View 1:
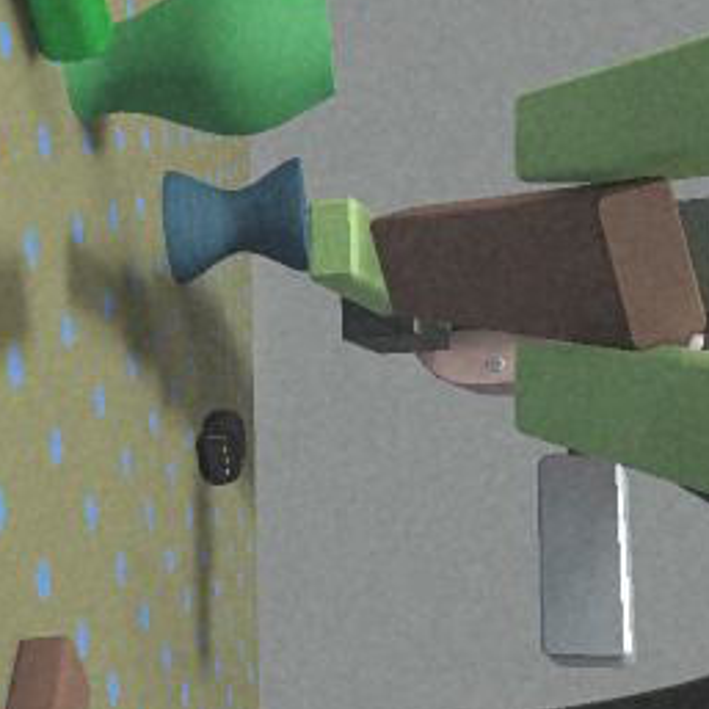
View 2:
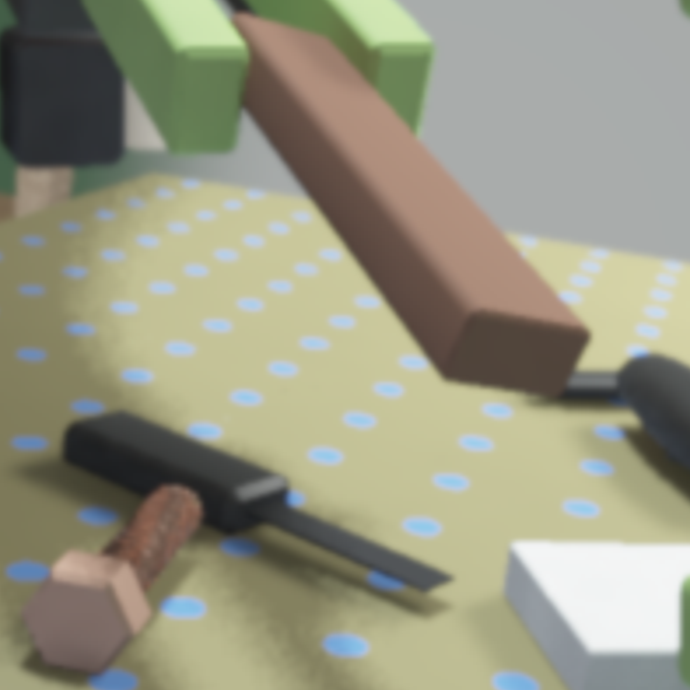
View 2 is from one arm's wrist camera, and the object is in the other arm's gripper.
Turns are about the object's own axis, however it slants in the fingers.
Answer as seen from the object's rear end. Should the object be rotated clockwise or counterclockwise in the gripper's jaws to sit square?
Clockwise
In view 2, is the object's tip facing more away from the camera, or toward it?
Toward
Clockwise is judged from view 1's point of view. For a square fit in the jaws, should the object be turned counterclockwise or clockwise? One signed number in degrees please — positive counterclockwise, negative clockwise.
-16
